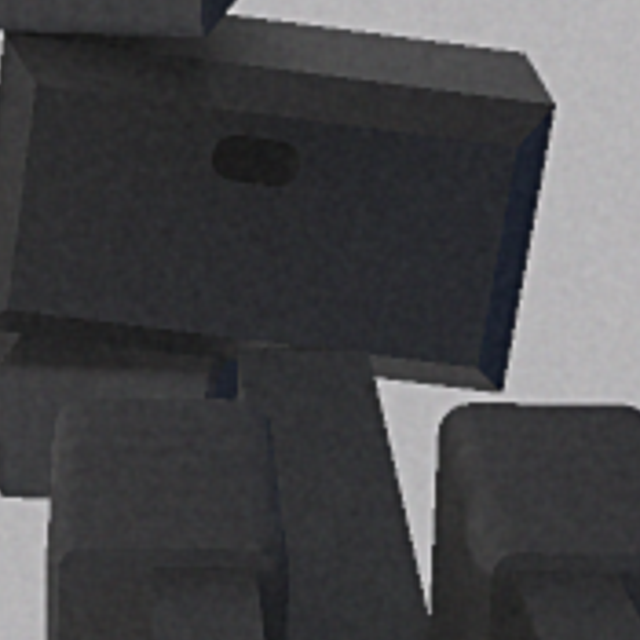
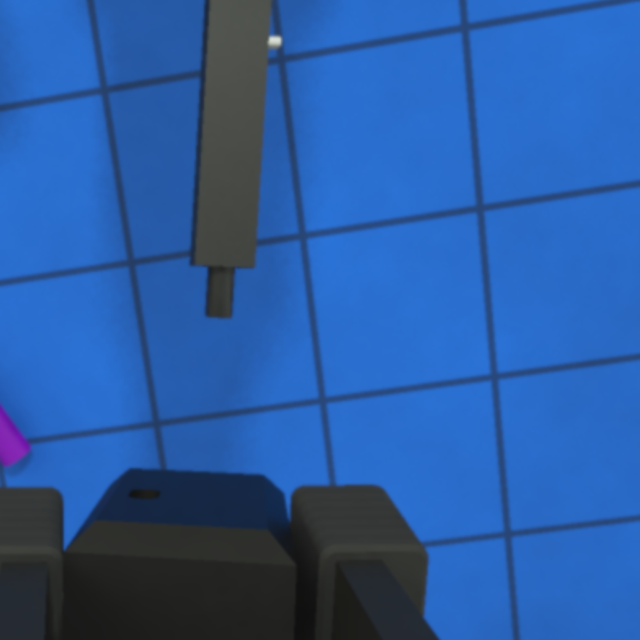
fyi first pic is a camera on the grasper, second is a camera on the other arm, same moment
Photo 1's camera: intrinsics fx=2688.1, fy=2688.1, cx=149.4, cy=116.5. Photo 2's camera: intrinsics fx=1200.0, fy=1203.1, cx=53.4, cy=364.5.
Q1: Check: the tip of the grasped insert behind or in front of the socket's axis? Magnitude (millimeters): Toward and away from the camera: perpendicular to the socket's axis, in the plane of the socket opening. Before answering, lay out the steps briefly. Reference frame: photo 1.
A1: Photo 1: tip at (296, 364), socket at (256, 160)
Photo 2: tip at (218, 317), socket at (144, 493)
Let g be the gap along the axis, d the offset away from photo 1's camera, and s the offset to the right in photo 1
s ≈ 0.3 mm
In photo 1 it looks 12.0 mm out along the axis: 0.29 g + 0.96 d = 12.0
In photo 2 it looks 18.0 mm out along the axis: 0.98 g + 0.04 d + 0.17 s = 18.0
Solving: g = 18.0 mm, d = 7.1 mm
Final answer: behind, 7.1 mm

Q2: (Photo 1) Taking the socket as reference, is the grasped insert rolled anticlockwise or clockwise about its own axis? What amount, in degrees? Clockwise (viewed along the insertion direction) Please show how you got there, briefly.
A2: Across its tip, its midline runs from (253, 363) to (340, 364)
Matched to the socket, that would run from (253, 358) to (339, 369)
So it's rolled about 7° anticlockwise
Final answer: anticlockwise, 7°

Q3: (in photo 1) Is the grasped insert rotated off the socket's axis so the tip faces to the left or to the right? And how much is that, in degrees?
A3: 0°

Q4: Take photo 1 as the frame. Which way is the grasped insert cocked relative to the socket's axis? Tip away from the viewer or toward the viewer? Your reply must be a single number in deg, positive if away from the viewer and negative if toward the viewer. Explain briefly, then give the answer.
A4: If it were straight, the grasped insert would be seen about 21° from end-on
It's seen about 23° from end-on
Its back end leans 23 - 21 = 2° away from the viewer, so its tip points toward the viewer
Final answer: -2
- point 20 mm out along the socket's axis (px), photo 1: (273, 261)
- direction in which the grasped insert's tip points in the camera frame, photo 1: [-0.01, -0.29, 0.96]
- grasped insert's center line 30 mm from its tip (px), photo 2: (236, 13)
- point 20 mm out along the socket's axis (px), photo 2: (150, 294)
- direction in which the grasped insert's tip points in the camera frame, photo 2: [-0.05, 1.00, 0.07]
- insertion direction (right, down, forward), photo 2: [-0.02, 1.00, 0.07]
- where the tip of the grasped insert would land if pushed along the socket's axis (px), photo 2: (212, 493)
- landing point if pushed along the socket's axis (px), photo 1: (278, 264)

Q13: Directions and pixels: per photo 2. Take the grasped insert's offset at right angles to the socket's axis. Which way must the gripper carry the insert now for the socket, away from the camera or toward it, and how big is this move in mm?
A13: Toward the camera, 2.1 mm.

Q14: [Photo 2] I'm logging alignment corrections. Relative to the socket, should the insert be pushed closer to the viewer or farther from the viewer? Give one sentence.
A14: It should be pushed closer to the viewer.
